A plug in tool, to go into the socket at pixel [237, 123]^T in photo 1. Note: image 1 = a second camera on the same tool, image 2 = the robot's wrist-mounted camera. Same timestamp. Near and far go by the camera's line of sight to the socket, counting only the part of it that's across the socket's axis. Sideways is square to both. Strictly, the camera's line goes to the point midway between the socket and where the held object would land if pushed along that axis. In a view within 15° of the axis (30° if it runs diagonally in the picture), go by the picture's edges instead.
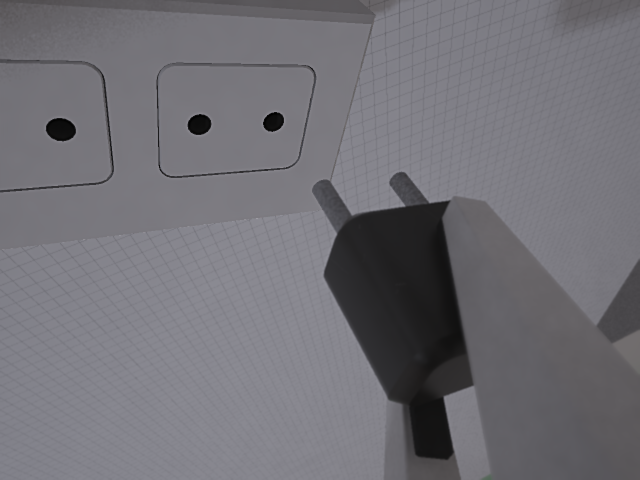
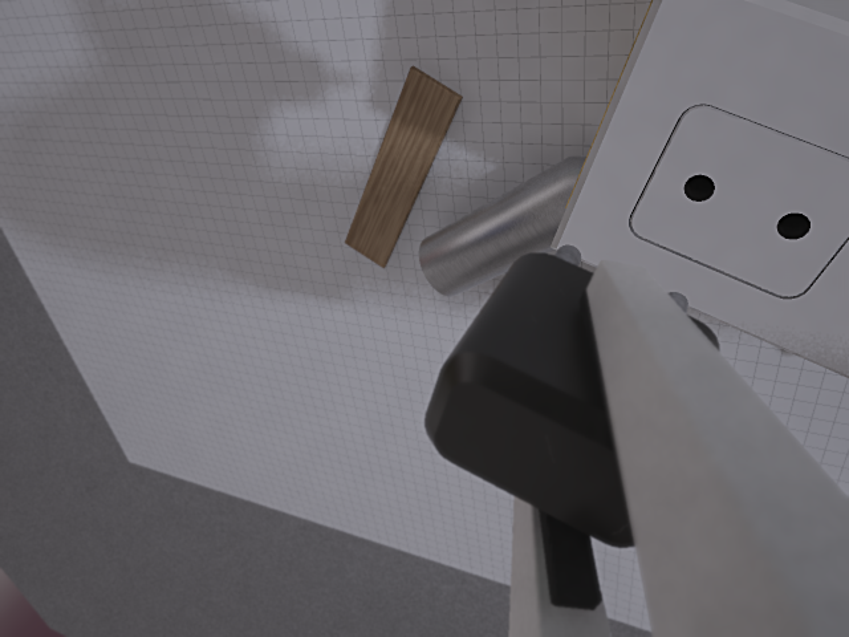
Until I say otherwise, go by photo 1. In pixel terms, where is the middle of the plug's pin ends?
[360, 182]
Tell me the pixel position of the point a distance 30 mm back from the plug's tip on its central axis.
[434, 288]
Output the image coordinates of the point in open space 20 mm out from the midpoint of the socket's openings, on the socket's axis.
[263, 171]
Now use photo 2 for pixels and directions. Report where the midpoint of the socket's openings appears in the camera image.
[745, 207]
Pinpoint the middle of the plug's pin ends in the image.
[621, 278]
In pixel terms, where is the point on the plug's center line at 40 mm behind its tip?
[558, 432]
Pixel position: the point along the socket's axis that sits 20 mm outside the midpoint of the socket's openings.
[738, 256]
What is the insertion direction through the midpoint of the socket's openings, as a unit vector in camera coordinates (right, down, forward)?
[0.41, -0.56, 0.72]
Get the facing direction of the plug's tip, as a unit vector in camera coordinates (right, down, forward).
[0.41, -0.53, 0.74]
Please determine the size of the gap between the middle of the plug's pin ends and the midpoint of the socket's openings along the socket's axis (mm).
33 mm
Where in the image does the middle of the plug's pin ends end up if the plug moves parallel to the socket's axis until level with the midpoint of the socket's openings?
[653, 196]
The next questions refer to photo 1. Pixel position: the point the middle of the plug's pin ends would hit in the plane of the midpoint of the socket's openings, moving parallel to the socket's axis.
[302, 103]
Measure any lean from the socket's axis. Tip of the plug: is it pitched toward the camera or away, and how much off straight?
Toward, 2°
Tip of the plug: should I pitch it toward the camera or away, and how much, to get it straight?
Away, 2°
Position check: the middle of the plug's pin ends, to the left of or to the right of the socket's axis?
Right
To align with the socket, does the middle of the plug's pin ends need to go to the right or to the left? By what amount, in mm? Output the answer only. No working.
Left, 17 mm
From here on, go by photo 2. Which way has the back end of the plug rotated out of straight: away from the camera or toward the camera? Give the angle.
Toward the camera, 2°
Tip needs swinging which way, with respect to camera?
Toward the camera.
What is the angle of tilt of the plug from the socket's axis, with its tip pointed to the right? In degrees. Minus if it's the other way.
0
